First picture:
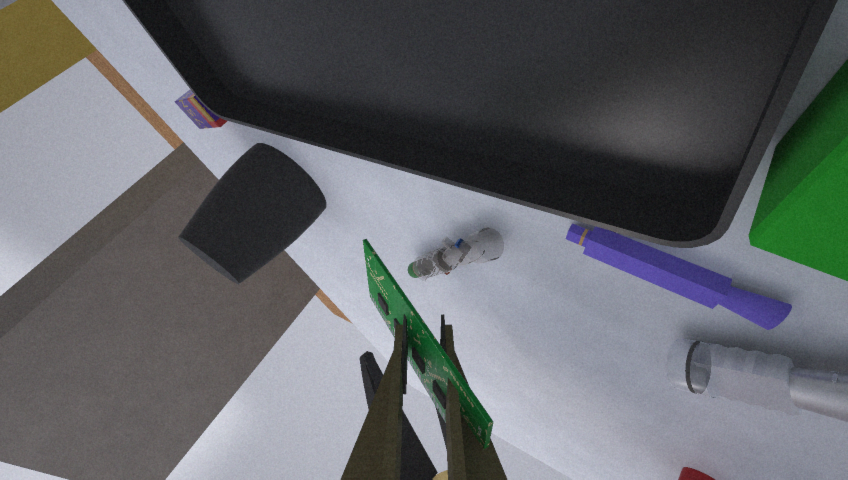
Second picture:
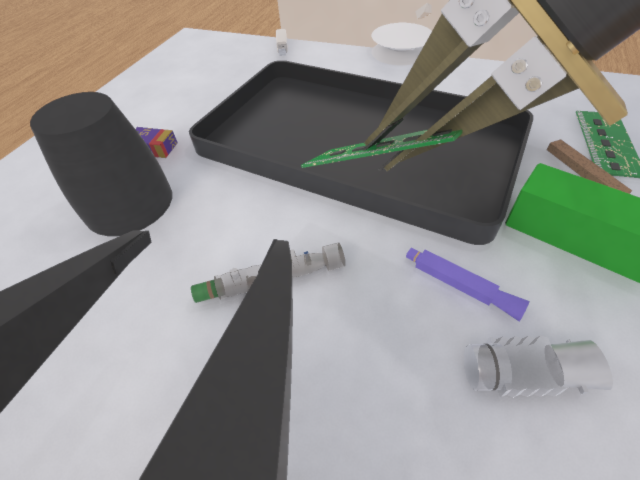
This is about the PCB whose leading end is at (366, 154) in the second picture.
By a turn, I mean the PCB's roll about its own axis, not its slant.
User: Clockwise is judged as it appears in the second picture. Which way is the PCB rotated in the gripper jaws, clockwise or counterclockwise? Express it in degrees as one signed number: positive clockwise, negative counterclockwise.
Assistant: +29
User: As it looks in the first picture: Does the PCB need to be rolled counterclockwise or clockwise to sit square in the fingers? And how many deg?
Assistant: Clockwise, 29°
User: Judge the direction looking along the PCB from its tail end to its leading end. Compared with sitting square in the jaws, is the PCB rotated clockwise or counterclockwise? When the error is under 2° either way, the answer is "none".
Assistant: Counterclockwise
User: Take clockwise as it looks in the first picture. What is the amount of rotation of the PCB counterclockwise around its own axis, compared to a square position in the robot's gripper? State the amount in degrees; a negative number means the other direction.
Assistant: +29
